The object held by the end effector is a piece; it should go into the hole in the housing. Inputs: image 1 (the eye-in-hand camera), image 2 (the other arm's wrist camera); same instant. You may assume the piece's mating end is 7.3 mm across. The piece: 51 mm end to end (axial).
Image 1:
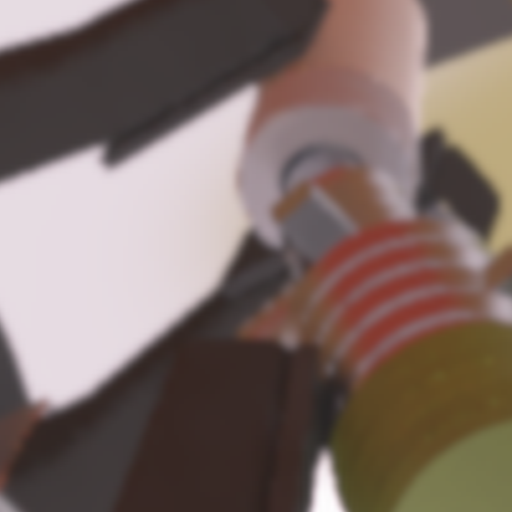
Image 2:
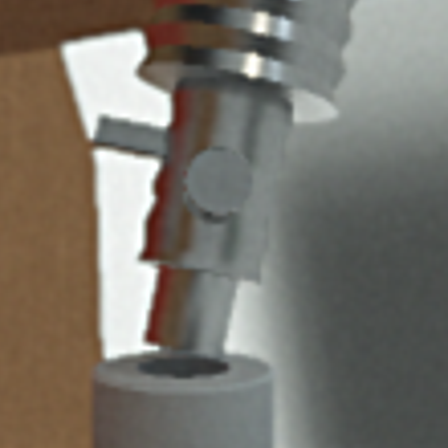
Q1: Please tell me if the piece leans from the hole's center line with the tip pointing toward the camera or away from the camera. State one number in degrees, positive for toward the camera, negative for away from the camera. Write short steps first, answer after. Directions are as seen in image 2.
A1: If it were straight, the piece would be seen about 78° from end-on
It's seen about 92° from end-on
Its back end leans 92 - 78 = 14° away from the camera, so its tip points toward the camera
Answer: 14
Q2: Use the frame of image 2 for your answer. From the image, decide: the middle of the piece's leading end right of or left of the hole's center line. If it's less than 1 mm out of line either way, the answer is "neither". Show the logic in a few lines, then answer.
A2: Tip at (181, 352), hole at (183, 367)
Gap along the axis ≈ 1.2 mm
Pushed straight in, it lands at (181, 366)
Its miss has a component of 1.7 px left
Scale that way ≈ 11.48 px/mm
Offset = 1.7 / 11.48 = 0.1 mm
Answer: neither
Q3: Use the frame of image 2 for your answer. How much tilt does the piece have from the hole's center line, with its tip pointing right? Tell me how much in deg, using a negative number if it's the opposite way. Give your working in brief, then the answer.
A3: Tip at (181, 352)
30 mm back along its center line: (249, 23)
If it were straight, that would be at (181, 6)
The difference has a component of 69.4 px right
At about 11.43 px/mm, that's 69.4 / 11.43 = 6.1 mm
Its back end leans asin(6.1 / 30) = 12° that way, so its tip points left
Answer: -12
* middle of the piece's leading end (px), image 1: (324, 188)
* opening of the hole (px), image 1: (325, 183)
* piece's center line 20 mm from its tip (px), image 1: (386, 302)
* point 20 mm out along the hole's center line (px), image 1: (308, 299)
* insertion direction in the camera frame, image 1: [0.01, -0.37, 0.93]
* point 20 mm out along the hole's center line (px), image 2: (183, 137)
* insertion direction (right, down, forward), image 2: [0.00, 1.00, 0.10]
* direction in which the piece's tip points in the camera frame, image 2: [-0.20, 0.97, -0.15]
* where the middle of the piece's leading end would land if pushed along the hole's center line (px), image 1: (325, 182)
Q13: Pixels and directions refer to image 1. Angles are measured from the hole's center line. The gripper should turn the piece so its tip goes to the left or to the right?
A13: So the tip goes to the right.
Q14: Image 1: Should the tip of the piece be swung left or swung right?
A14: It should be swung right.
